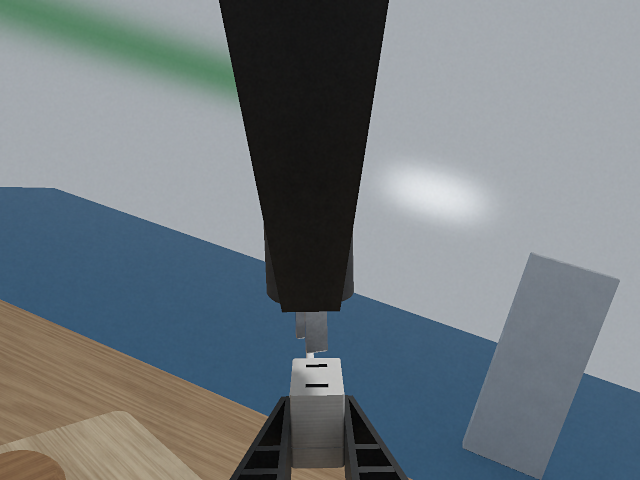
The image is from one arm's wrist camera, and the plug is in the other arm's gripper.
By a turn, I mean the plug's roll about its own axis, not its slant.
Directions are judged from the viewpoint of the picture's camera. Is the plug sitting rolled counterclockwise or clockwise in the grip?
counterclockwise

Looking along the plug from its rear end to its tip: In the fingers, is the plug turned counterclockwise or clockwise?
counterclockwise

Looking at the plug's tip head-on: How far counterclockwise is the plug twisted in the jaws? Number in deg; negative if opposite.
-15

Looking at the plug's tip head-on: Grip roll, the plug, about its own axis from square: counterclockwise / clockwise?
clockwise
